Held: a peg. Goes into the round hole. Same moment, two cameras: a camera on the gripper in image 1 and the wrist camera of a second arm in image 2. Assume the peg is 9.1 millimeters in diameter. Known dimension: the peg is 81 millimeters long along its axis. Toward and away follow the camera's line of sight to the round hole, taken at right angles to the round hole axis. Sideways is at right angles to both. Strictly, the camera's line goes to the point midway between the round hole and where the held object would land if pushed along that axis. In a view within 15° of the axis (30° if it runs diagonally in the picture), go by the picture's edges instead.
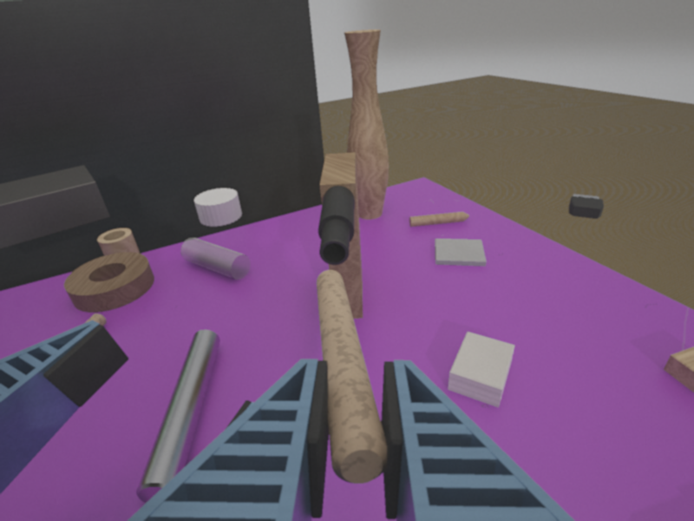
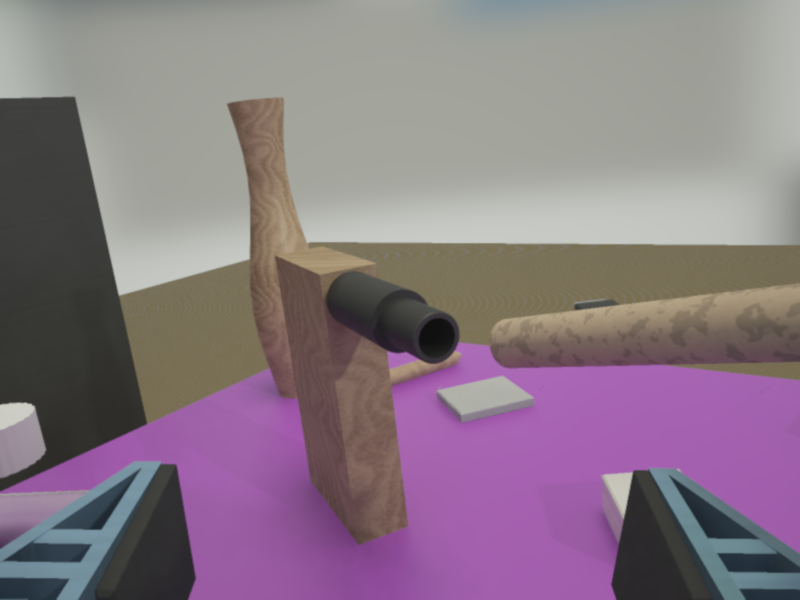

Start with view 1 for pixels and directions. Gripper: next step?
Swing the peg's rear end 5.4° left and 15.7° to the far side, pivoting on its tip. Shift the peg 1 mm right and 5 mm to the far side. Then slide it straight in.
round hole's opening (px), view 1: [334, 253]
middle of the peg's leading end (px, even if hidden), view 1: [329, 281]
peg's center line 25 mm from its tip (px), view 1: [334, 312]
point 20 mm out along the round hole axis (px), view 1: [331, 282]
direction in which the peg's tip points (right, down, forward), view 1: [-0.12, -0.29, 0.95]
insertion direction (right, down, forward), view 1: [0.01, -0.53, 0.85]
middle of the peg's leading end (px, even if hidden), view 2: [504, 343]
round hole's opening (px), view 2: [437, 338]
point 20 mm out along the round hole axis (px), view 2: [485, 361]
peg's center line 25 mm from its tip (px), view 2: [609, 336]
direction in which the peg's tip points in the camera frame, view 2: [-0.51, 0.10, 0.86]
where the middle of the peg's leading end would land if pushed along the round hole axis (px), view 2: [435, 315]
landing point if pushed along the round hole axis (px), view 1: [333, 241]
